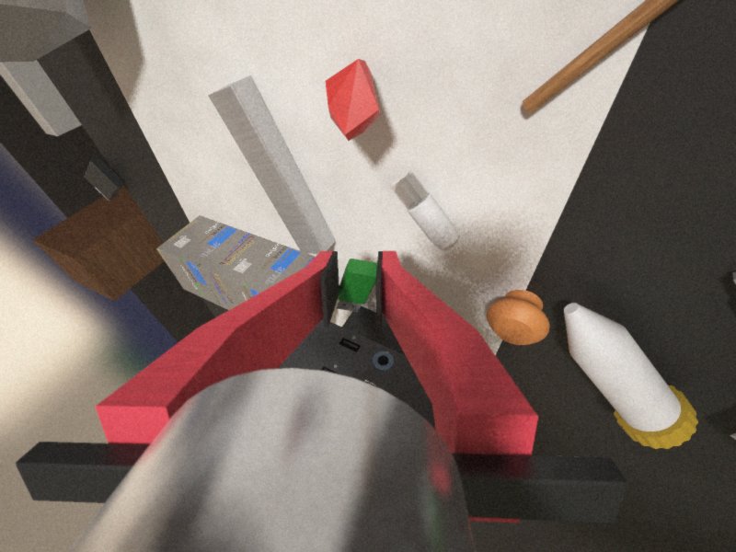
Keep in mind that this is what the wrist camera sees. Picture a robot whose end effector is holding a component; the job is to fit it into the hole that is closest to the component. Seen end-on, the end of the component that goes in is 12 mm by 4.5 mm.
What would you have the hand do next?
Swing the component's tail end 14° left and 12° away from the camera, pivoting on its leading end. Roll it 26° clockwise, as seen from its tail end. Shift the component 1.4 mm left and 1.9 mm toward the camera. Then slide it straight in.
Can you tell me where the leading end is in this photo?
(347,306)
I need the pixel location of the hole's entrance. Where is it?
(349,344)
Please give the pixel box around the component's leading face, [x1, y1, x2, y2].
[335, 301, 358, 312]
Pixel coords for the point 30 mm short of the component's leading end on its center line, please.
(359,278)
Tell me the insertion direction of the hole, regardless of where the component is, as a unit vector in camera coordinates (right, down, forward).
[0.03, 0.66, 0.75]
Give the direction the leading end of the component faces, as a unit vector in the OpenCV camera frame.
[-0.23, 0.51, 0.83]
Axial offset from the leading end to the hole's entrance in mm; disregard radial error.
35.4 mm
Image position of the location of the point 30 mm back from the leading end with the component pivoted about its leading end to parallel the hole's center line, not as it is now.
(342,268)
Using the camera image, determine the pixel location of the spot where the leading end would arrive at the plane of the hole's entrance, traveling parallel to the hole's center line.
(351,341)
